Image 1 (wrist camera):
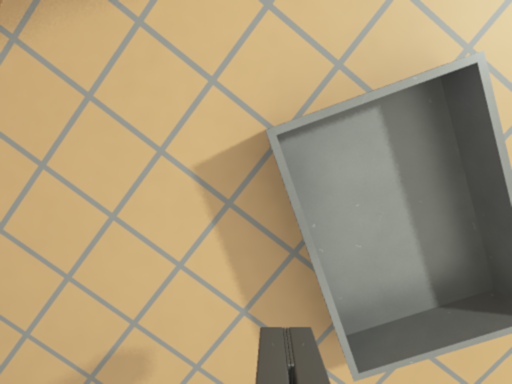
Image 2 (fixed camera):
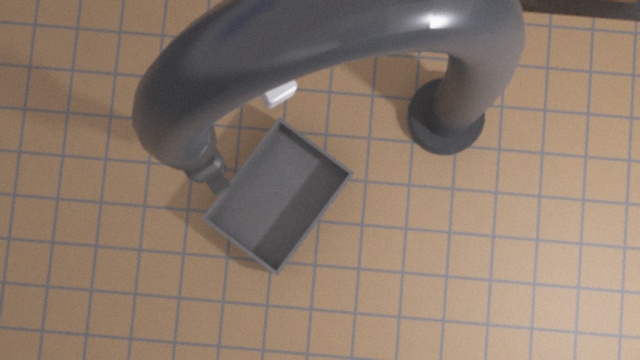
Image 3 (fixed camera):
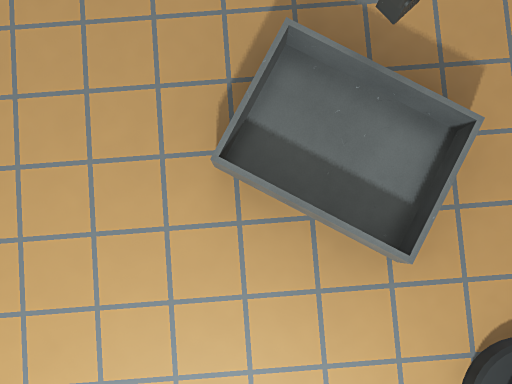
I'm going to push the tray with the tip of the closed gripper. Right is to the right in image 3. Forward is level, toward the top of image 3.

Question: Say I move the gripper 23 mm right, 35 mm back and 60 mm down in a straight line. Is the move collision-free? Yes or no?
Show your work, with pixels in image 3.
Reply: Path of the gripper's tip: (397, 3) to (409, 90)
Height above the table: 76 mm to 16 mm
After 48 mm, a finger hits the tray at (406, 78).
Answer: No
